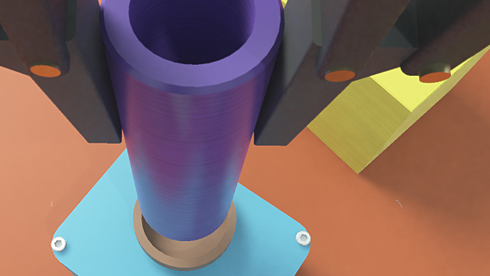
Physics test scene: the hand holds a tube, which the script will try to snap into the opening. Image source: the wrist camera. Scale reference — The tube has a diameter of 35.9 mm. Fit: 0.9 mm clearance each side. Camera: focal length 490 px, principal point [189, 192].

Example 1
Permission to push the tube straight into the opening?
Yes. It's lined up and straight, so guide it straight in.
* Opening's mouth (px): [184, 216]
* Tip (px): [185, 196]
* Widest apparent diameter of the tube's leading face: 92 px
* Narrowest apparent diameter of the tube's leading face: 86 px
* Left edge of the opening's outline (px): [141, 214]
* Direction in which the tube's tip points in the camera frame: [-0.02, 0.35, 0.94]
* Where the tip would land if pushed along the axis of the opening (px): [184, 215]
